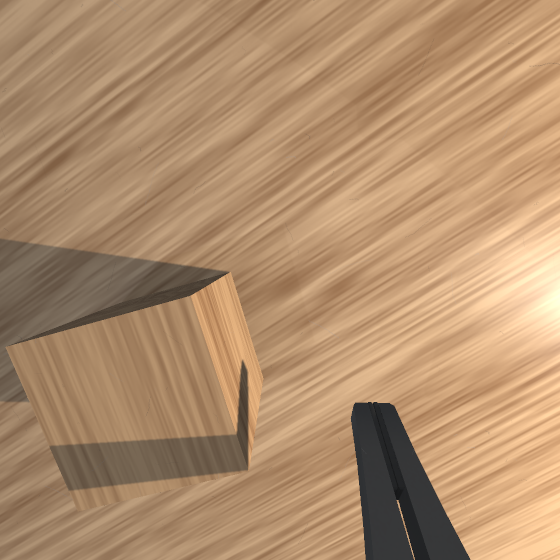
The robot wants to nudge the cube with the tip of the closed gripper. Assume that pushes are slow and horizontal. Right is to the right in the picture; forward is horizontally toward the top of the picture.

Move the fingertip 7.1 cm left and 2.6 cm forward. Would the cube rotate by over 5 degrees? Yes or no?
Yes

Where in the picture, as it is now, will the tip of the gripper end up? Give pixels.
(156, 331)

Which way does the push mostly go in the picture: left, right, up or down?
left

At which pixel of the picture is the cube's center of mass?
(169, 367)

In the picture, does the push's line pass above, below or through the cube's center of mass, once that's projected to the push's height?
Above it

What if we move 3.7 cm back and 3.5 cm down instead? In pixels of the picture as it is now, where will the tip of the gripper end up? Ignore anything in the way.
(344, 434)

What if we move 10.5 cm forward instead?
(389, 61)
